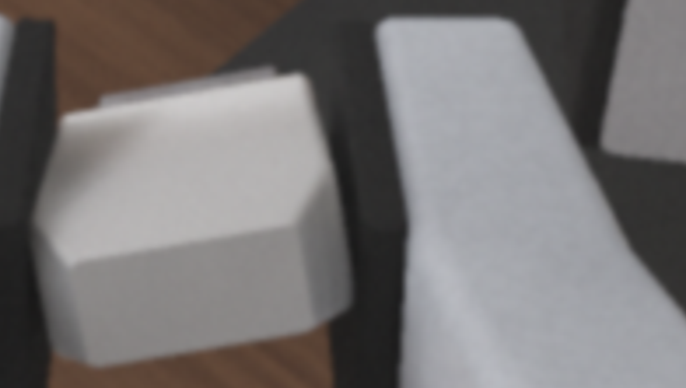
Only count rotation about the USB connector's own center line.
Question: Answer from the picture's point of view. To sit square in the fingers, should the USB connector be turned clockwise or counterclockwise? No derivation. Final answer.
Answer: clockwise

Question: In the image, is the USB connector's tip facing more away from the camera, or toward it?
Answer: away

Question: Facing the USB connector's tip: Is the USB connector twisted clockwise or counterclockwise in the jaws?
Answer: clockwise

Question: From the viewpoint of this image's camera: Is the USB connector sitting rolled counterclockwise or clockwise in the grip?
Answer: counterclockwise
